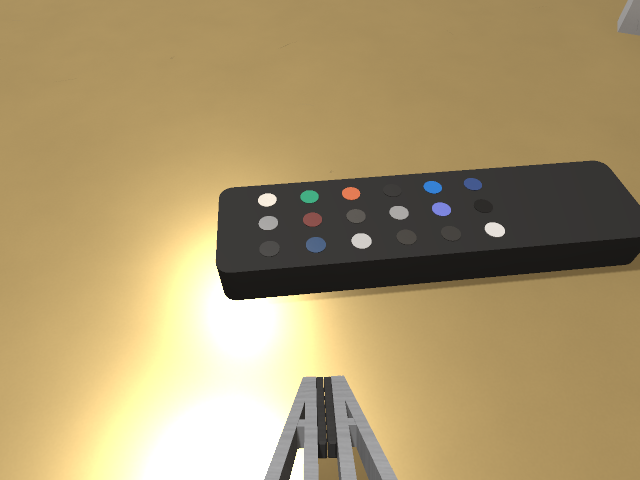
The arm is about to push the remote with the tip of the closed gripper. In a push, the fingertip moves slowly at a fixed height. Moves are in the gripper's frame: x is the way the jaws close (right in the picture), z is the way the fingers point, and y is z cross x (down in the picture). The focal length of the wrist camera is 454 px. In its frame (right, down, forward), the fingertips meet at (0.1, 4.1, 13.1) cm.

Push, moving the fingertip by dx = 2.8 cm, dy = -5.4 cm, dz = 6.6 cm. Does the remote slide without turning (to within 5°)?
No.

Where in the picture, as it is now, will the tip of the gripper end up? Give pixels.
(385, 182)

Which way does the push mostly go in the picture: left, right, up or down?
up

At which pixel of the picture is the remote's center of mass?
(426, 225)

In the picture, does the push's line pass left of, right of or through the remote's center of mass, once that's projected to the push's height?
Left of it
